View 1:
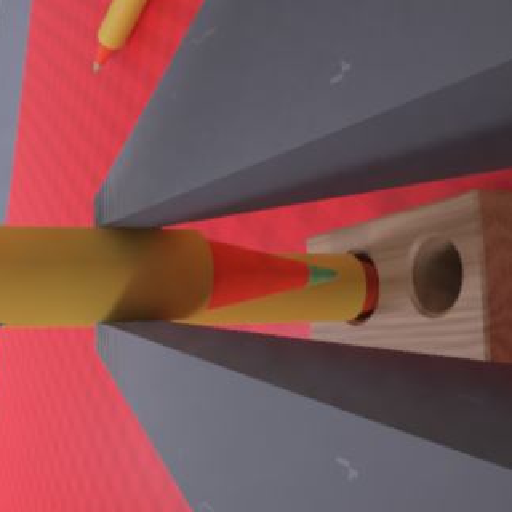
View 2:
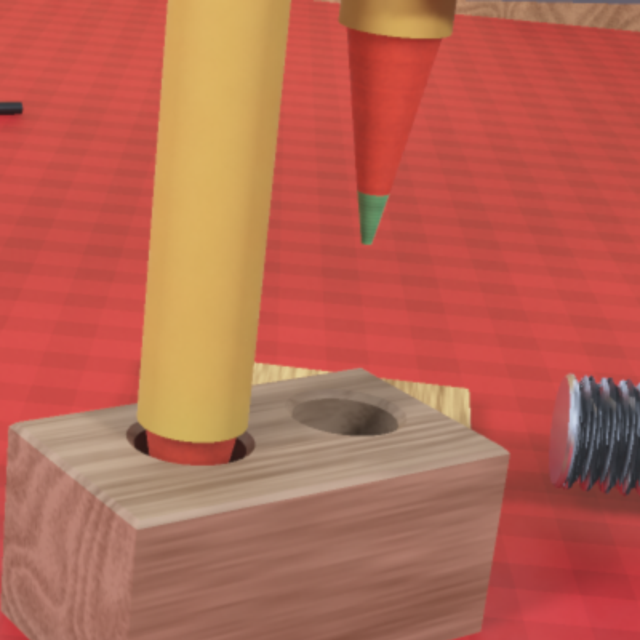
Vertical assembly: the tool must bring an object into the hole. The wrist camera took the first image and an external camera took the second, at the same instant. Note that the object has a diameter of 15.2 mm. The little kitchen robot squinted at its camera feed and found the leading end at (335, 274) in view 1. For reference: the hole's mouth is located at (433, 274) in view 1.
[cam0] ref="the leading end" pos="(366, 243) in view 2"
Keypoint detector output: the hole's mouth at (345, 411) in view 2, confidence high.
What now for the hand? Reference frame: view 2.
It's lined up and straight, so slide it straight in.
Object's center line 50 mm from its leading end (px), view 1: (79, 274)
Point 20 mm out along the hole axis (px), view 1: (358, 274)
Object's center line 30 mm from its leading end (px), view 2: (395, 26)
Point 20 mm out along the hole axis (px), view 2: (362, 280)
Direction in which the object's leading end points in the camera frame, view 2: [-0.10, 0.92, 0.38]
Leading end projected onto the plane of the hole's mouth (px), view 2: (345, 411)
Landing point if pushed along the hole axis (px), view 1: (432, 274)
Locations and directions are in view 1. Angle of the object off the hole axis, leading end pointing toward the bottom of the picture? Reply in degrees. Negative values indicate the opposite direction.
0
